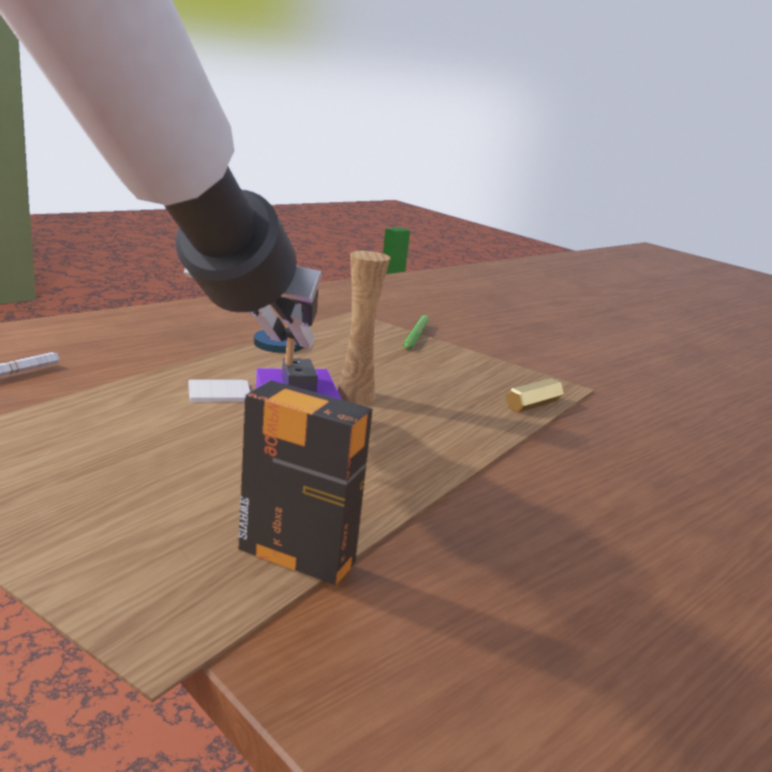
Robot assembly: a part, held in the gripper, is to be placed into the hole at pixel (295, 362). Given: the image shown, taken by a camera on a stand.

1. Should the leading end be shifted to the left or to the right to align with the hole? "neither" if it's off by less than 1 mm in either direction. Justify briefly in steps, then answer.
Leading end at (288, 365), hole at (295, 362)
Gap along the axis ≈ 0.2 mm
Pushed straight in, it lands at (288, 365)
Its miss has a component of 6.7 px to the left
Scale that way ≈ 1.24 px/mm
Offset = 6.7 / 1.24 = 5.4 mm
Answer: right
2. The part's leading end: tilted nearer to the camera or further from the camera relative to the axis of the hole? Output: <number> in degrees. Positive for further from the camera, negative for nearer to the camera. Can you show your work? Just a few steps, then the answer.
If it were straight, the part would be seen about 69° from end-on
It's seen about 65° from end-on
Its back end leans 69 - 65 = 4° nearer to the camera, so its leading end points further from the camera
Answer: 4
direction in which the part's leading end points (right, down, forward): [-0.14, 0.89, 0.44]
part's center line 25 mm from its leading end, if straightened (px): (290, 336)
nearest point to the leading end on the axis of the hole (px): (295, 361)
